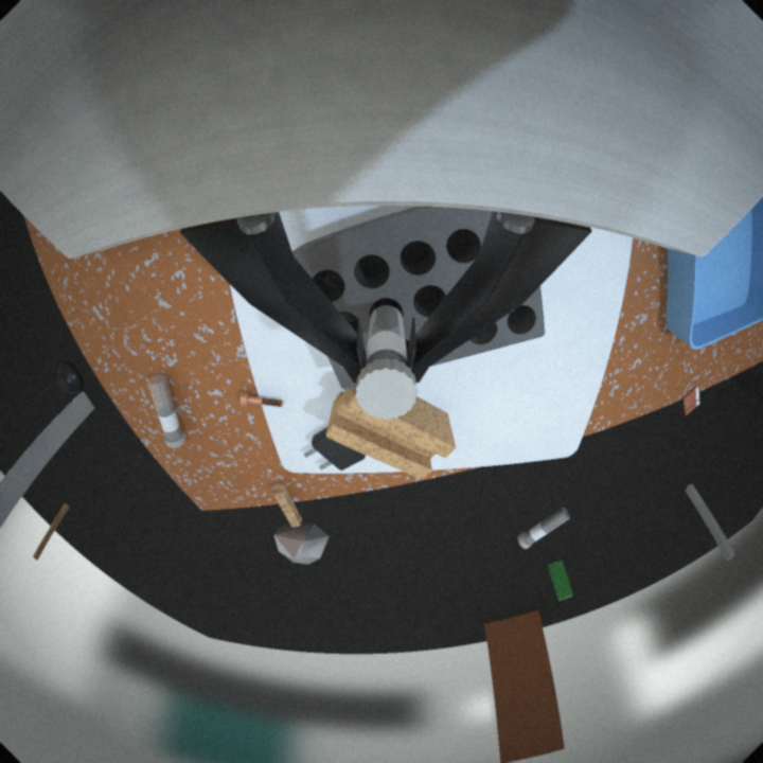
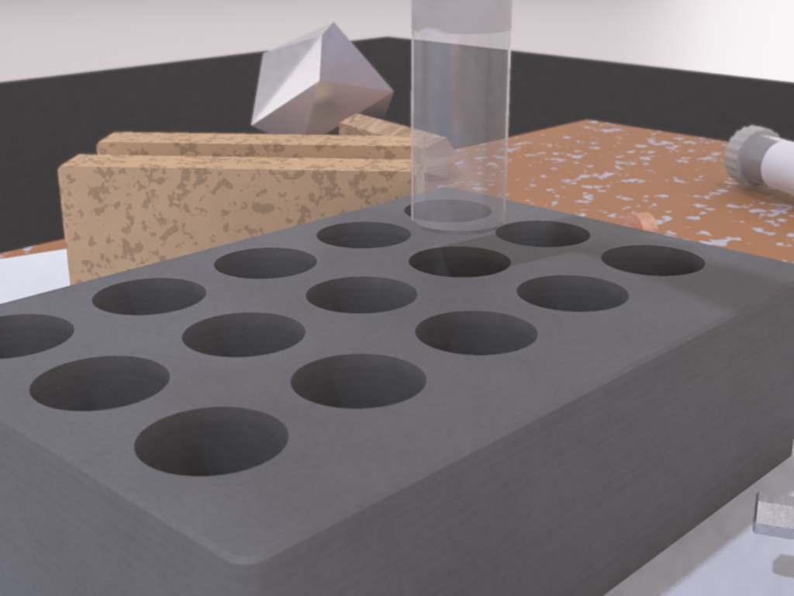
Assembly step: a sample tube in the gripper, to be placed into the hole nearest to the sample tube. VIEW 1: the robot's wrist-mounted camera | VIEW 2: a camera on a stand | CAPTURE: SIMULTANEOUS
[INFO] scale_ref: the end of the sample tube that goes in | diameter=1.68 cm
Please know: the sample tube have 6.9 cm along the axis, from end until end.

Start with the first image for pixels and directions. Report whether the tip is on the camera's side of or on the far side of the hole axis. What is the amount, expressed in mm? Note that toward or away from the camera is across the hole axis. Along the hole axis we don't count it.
far side, 0.9 mm
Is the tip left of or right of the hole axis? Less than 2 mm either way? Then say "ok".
ok
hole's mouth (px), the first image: (386, 314)
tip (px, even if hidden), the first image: (386, 320)
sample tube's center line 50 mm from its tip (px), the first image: (386, 367)
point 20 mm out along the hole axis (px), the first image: (386, 328)
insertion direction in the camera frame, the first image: [0.01, -0.53, 0.85]
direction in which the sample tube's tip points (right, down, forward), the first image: [0.01, -0.53, 0.85]
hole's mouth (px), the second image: (459, 261)
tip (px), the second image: (457, 223)
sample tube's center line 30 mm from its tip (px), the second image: (460, 52)
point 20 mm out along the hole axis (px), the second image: (461, 151)
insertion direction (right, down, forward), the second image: [0.00, 0.94, 0.34]
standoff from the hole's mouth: 6.9 mm
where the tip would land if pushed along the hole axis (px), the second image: (457, 259)
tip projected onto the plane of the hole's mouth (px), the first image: (386, 315)
